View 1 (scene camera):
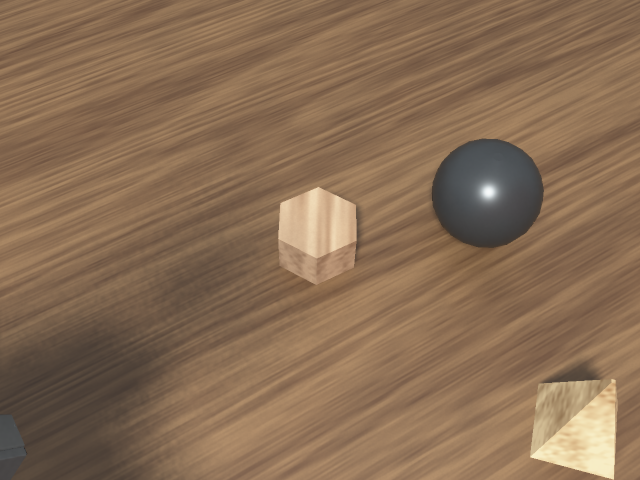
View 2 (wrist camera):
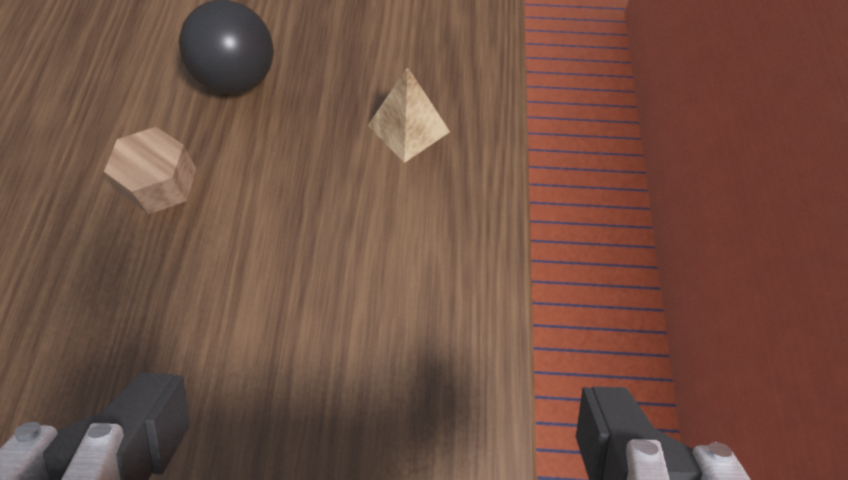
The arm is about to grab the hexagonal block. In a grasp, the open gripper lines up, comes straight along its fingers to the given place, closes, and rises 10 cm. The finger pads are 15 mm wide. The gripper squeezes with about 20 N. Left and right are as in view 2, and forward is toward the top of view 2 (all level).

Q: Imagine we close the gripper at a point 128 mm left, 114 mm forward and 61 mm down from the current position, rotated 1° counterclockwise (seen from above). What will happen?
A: The fingers miss it, and close on air.
